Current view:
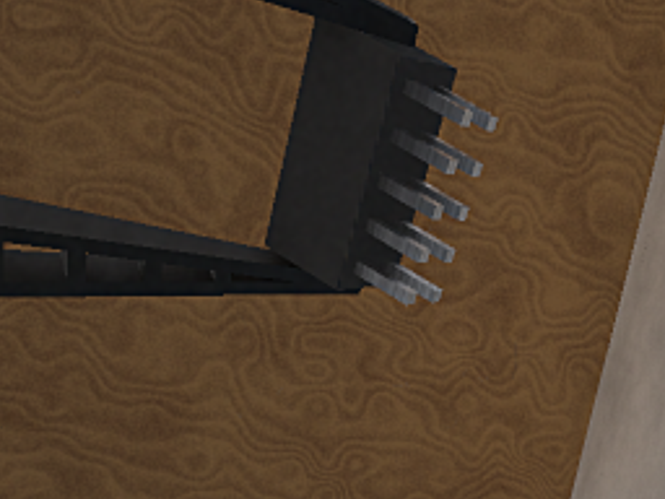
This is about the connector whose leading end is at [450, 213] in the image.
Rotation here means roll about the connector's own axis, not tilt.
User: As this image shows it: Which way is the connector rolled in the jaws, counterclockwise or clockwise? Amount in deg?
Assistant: clockwise, 5°
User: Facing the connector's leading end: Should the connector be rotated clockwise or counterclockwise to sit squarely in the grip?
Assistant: counterclockwise
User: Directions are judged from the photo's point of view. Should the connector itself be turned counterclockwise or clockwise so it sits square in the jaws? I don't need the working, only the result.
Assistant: counterclockwise
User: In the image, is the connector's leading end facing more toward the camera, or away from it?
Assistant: toward
